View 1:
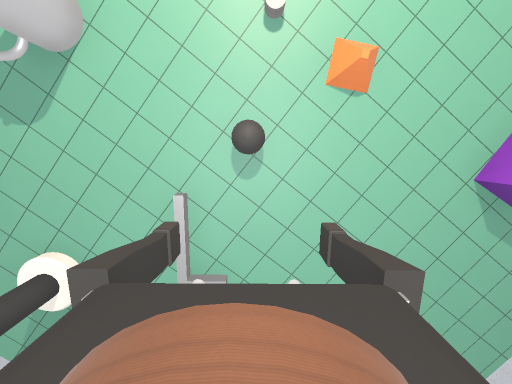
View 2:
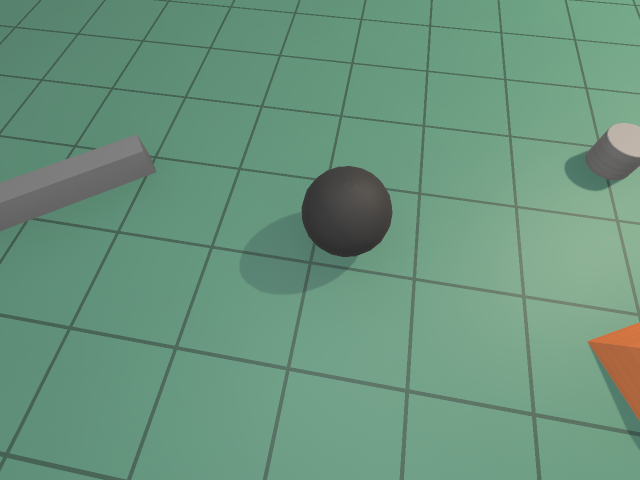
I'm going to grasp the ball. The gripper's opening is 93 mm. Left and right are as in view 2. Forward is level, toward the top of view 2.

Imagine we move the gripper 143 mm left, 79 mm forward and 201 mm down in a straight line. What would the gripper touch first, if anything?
The table
